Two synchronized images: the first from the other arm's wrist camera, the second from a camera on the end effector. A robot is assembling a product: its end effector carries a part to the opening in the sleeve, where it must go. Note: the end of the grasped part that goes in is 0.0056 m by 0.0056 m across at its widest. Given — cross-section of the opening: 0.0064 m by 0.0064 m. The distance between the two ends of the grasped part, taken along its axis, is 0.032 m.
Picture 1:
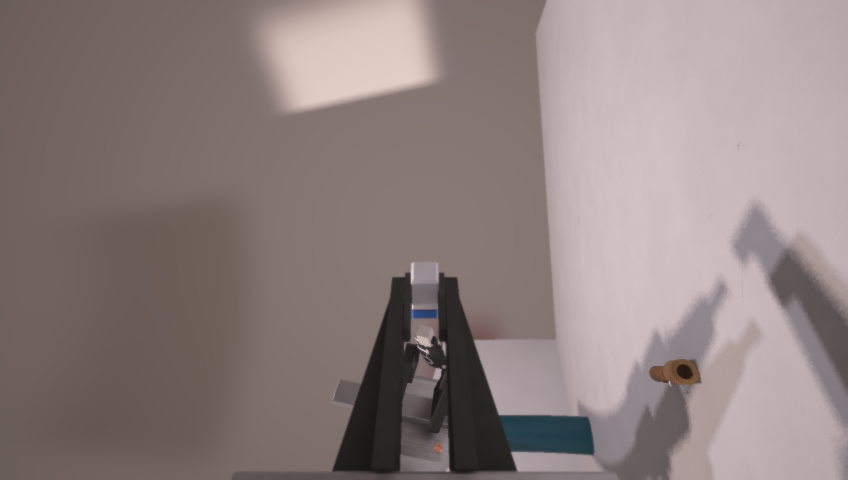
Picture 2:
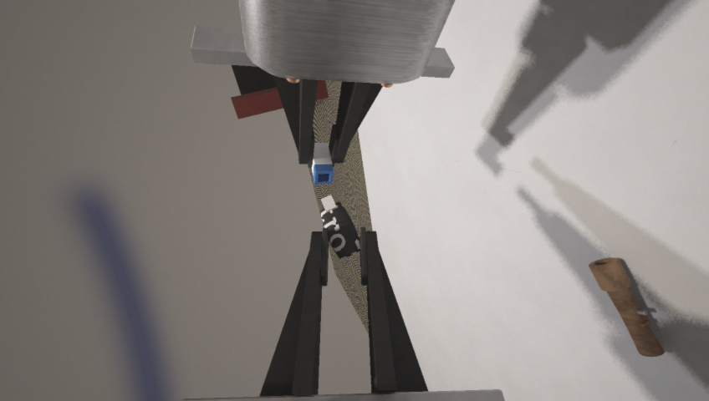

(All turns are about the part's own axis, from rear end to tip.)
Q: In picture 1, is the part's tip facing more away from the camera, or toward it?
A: toward

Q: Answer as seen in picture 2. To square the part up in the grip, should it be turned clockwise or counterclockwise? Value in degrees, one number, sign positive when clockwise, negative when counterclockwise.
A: 13
